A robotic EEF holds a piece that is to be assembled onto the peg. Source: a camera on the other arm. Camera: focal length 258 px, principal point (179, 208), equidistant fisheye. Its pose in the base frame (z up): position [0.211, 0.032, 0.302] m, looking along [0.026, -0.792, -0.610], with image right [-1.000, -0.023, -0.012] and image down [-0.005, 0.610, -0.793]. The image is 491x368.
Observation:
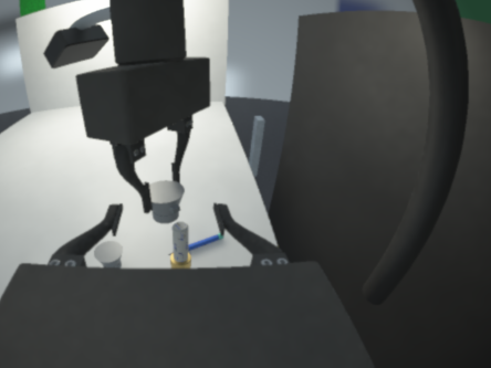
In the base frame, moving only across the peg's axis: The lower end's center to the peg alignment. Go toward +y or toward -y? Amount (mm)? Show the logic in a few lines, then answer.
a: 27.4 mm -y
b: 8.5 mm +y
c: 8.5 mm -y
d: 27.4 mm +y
Move to the right ≈ 15.4 mm, along [-1.00, -0.06, 0.00]
Move further from the camera ≈ -9.4 mm, along [0.06, -1.00, 0.00]
y: 15.4 × -0.06 + -9.4 × -1.0 = 8.5 mm
So: b

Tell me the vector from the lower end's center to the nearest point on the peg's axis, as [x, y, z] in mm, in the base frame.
[-16.0, 8.4, 0.0]

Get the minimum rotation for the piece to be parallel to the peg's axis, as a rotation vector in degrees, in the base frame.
[-2, -2, 0]

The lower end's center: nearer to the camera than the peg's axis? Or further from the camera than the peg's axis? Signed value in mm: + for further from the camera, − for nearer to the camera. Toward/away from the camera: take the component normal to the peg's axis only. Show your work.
Lower end at (165, 215), peg at (180, 225)
Gap along the axis ≈ 7.0 mm
Pushed straight on, it lands at (166, 220)
Its miss has a component of 5.6 px further from the camera
Scale that way ≈ 0.59 px/mm
Offset = 5.6 / 0.59 = 9.5 mm
So: 9.5

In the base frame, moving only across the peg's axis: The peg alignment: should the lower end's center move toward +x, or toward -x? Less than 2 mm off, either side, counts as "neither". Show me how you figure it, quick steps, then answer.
Move to the right ≈ 15.4 mm, along [-1.00, -0.06, 0.00]
Move further from the camera ≈ -9.4 mm, along [0.06, -1.00, 0.00]
x: 15.4 × -1.0 + -9.4 × 0.06 = -16.0 mm
So: -x

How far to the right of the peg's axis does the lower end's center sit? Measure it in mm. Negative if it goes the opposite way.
-15.4

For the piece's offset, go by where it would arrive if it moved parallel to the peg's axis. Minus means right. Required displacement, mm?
-15.4 mm
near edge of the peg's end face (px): (180, 229)
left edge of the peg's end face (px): (173, 225)
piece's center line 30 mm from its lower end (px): (163, 192)
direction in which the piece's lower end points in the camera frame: [0.05, 0.81, 0.59]
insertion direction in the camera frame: [0.01, 0.79, 0.61]
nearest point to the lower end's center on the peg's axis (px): (180, 220)
